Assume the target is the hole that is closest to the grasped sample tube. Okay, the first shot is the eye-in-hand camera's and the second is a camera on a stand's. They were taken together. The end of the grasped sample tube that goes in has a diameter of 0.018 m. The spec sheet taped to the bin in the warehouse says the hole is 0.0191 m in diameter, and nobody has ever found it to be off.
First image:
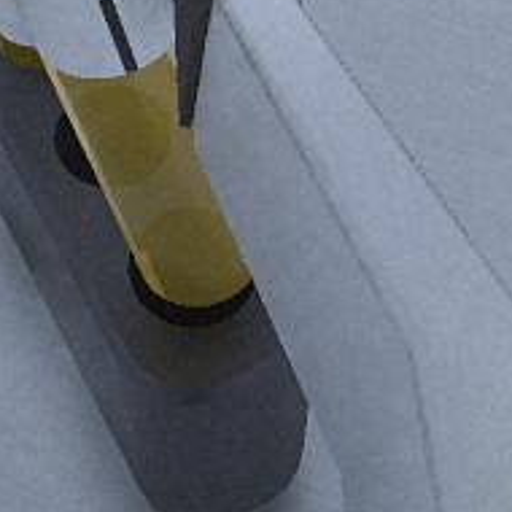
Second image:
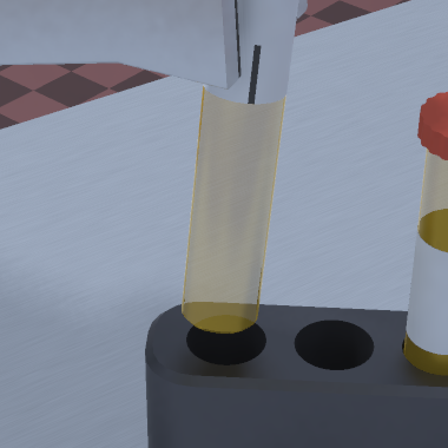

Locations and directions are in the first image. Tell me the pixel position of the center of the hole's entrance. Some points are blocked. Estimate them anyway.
x=192, y=265

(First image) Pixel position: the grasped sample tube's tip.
x=200, y=249

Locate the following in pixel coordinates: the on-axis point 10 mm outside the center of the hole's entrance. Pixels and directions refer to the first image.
x=190, y=234

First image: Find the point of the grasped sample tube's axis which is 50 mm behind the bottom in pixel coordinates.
x=123, y=47

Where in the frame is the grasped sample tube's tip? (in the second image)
x=219, y=315

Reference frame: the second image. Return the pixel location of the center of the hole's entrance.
x=226, y=339

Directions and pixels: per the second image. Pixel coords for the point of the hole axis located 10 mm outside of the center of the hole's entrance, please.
x=226, y=306

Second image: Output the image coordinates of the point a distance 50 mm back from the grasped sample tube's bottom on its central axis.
x=241, y=117

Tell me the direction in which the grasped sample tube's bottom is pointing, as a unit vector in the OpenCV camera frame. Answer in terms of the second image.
[-0.12, 0.85, 0.51]

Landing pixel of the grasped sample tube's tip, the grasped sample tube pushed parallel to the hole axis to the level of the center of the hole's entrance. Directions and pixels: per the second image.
x=219, y=340

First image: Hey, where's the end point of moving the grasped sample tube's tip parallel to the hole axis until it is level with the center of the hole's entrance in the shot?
x=201, y=273

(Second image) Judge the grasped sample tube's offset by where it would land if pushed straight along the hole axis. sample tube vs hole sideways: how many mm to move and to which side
2 mm, right

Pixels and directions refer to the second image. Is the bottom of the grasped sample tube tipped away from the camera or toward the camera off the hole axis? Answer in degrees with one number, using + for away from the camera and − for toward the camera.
-7

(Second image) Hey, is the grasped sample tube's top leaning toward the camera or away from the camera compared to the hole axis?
away

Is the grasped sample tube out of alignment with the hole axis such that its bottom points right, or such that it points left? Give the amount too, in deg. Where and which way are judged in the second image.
left, 5°

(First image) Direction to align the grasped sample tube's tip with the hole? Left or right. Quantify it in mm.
left, 1 mm

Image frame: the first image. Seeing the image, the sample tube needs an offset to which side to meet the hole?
The left
